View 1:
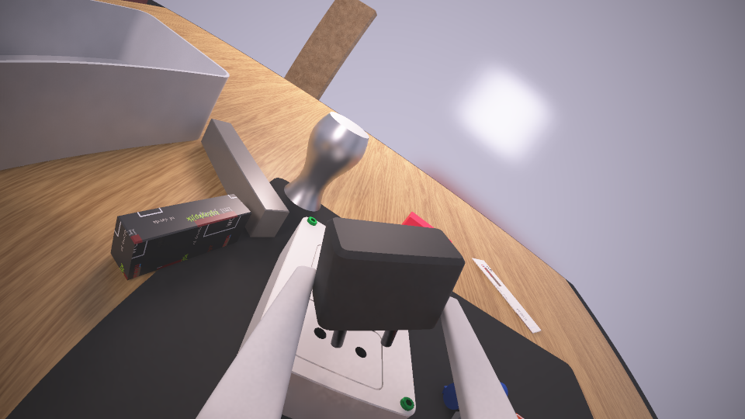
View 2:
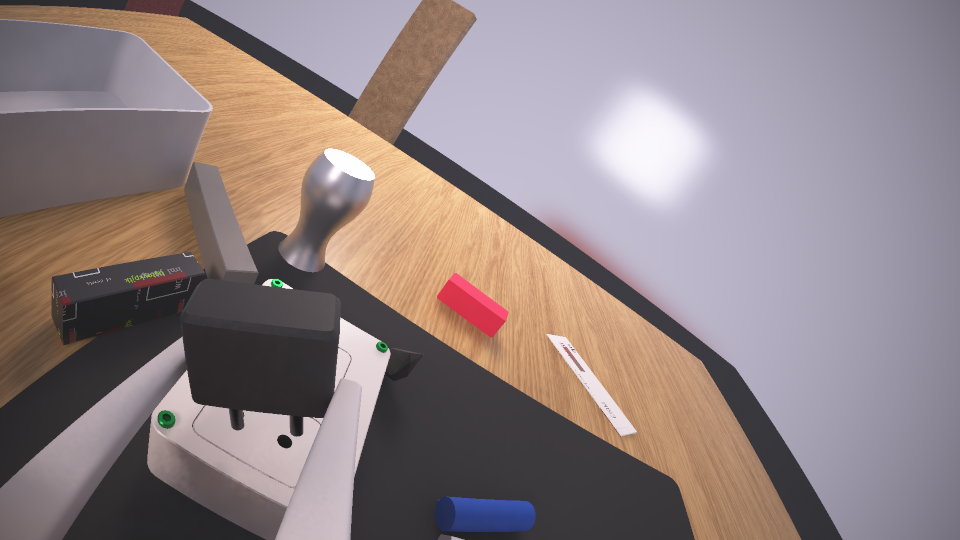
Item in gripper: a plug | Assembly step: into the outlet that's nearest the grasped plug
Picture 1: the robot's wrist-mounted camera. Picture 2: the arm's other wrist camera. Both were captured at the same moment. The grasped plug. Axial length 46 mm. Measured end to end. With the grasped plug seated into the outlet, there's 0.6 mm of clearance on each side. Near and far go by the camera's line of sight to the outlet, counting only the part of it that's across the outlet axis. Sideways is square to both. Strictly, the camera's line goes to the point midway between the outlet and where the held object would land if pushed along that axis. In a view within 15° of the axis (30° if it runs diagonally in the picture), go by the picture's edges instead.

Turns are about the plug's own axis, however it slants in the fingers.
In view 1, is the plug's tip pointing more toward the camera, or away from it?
Away

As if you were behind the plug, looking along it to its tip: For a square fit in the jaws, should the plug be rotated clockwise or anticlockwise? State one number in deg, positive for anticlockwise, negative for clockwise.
-16

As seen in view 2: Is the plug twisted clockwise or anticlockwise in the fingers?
Anticlockwise

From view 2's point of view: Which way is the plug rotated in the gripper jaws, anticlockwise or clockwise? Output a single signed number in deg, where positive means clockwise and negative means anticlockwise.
-16

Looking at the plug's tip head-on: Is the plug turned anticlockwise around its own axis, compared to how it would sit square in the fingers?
No
